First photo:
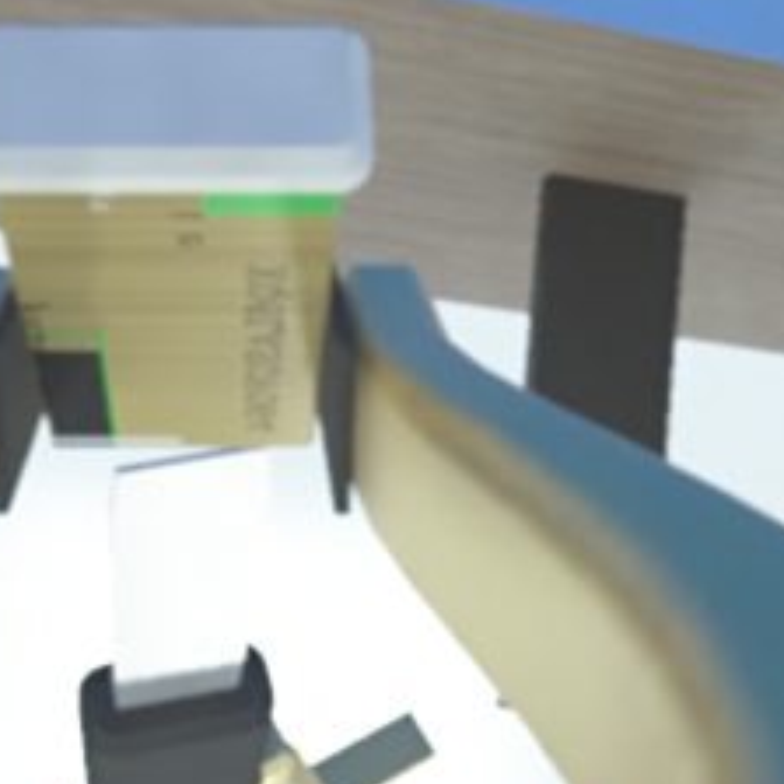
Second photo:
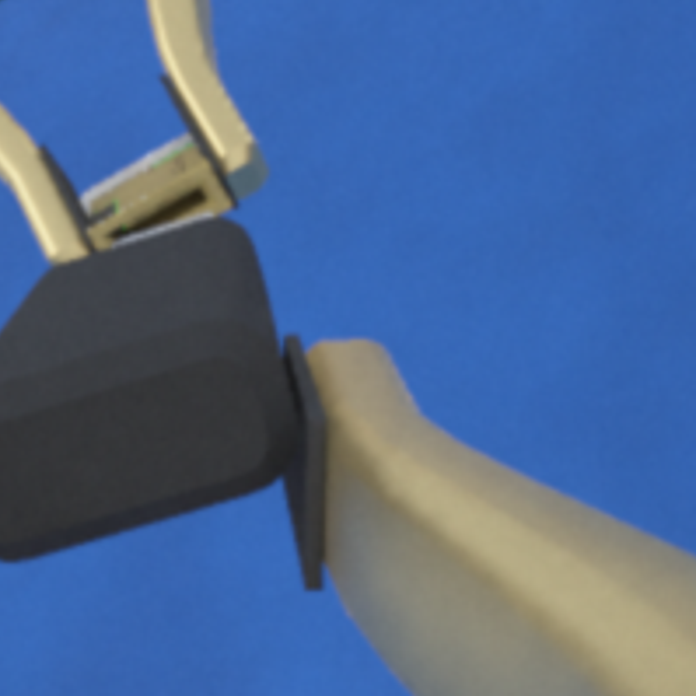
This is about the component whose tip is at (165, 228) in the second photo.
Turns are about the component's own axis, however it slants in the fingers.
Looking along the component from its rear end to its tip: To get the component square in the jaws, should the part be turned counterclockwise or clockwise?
Clockwise

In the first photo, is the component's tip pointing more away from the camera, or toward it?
Toward
